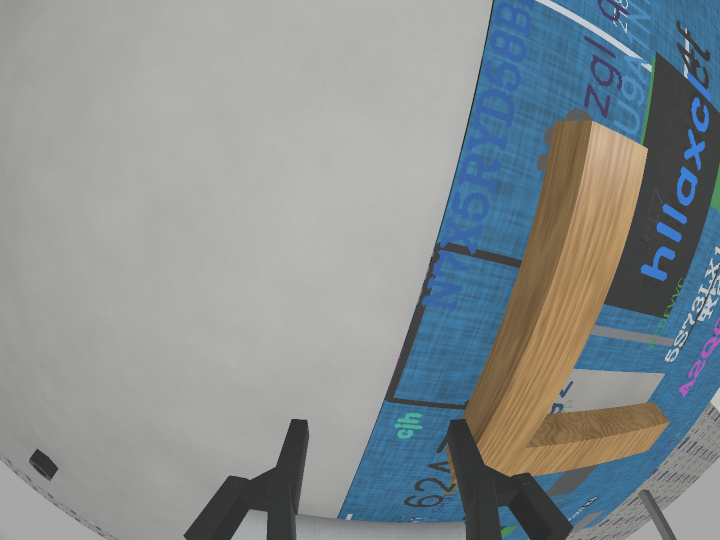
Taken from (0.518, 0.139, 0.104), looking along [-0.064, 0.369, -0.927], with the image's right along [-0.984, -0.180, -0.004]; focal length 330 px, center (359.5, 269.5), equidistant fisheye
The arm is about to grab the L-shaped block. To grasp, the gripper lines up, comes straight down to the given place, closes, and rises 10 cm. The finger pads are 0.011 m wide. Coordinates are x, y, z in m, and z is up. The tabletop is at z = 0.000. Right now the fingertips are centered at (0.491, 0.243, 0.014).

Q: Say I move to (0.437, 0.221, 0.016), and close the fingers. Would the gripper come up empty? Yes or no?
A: No

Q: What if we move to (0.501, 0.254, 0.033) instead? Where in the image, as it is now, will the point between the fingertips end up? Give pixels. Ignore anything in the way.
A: (348, 479)

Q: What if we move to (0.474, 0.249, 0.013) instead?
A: (413, 441)

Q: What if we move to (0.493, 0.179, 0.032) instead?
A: (426, 324)

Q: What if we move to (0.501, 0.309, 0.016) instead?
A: (333, 503)

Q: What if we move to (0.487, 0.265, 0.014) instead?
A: (377, 461)
